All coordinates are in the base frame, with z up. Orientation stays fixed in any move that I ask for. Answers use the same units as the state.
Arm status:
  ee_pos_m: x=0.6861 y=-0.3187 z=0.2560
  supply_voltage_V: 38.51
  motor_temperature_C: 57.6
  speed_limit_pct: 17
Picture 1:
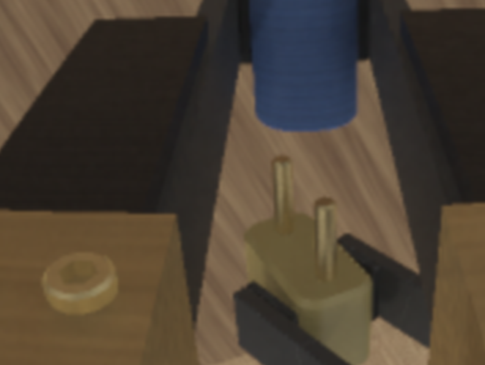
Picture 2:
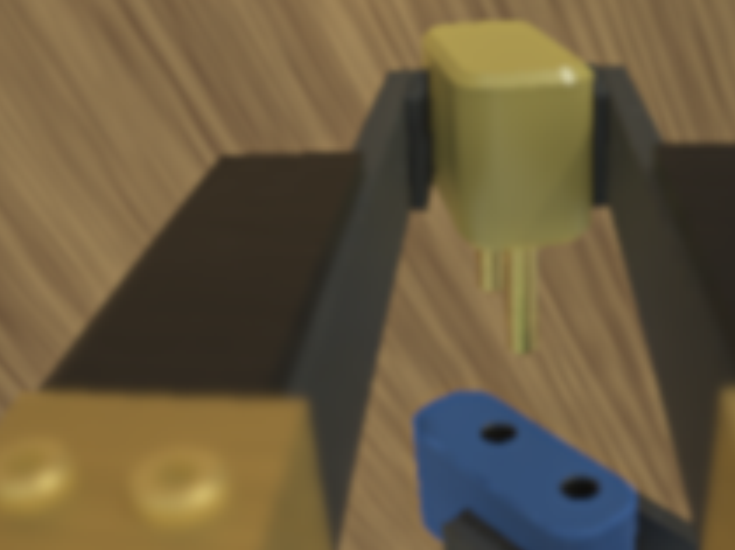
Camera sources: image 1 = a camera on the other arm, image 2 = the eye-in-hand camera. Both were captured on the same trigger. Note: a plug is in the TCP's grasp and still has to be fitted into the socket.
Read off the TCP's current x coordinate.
0.6861 m
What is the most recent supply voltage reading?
38.51 V
